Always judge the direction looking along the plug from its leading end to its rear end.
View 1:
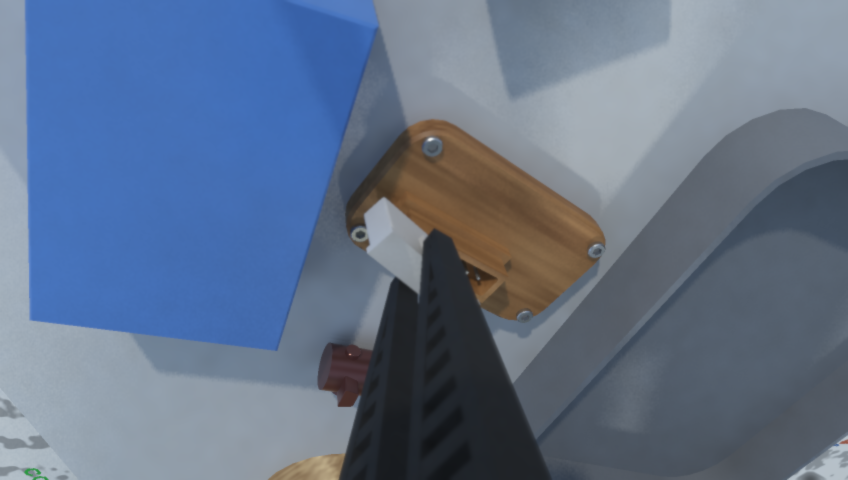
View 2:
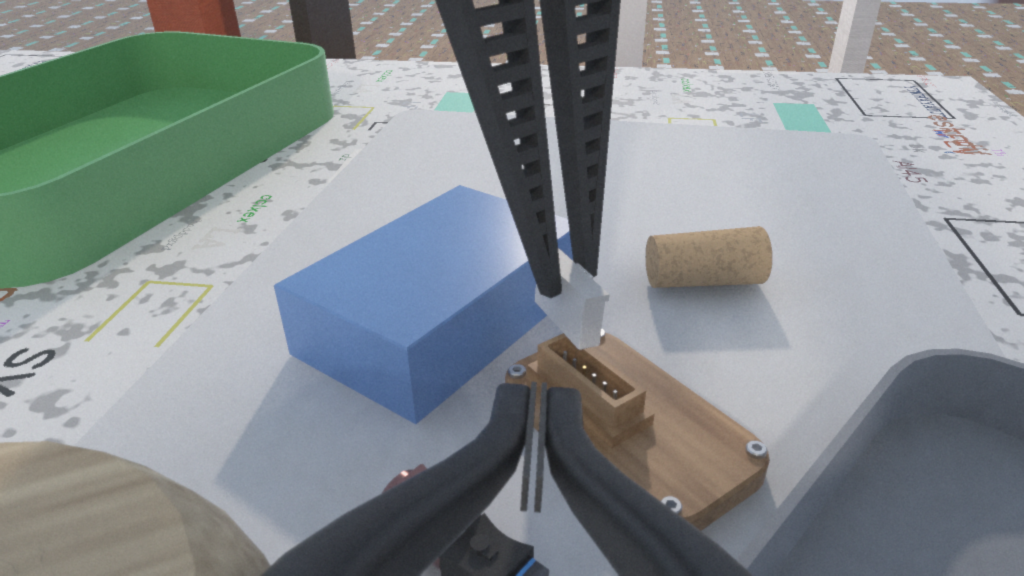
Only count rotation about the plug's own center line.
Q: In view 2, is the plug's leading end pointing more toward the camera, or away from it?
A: away

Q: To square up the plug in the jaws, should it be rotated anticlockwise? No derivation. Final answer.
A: no
